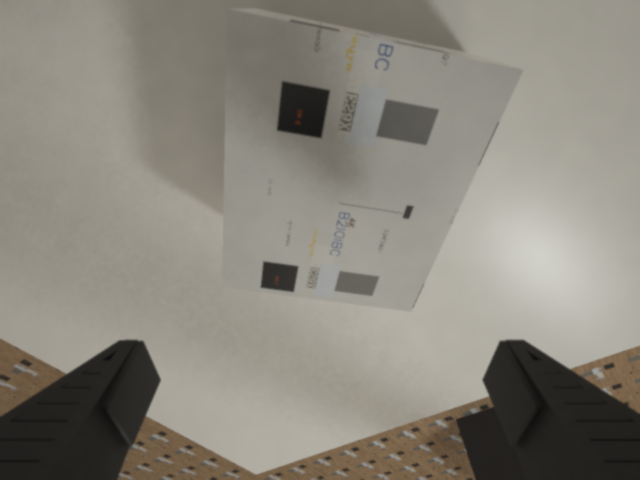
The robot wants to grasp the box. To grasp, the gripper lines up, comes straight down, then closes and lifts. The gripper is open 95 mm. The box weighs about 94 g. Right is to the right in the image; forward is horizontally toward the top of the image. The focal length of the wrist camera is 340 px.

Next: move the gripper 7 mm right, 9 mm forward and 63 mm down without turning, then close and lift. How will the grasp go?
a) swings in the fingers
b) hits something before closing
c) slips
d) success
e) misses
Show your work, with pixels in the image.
Open fingertips: (223, 218) and (449, 218)
Their height above the table: 30 mm
Way in: clear.
The fingers overlap it by 17 mm from their tips.
Width at the pads: 86 mm
Once gripped, the pads press on it about 10° from head-on.
Weight: about 94 g
Center of mass: (340, 173), 18 mm horizontally from the middle of where it's gripped
The pads can hold that.
Answer: d
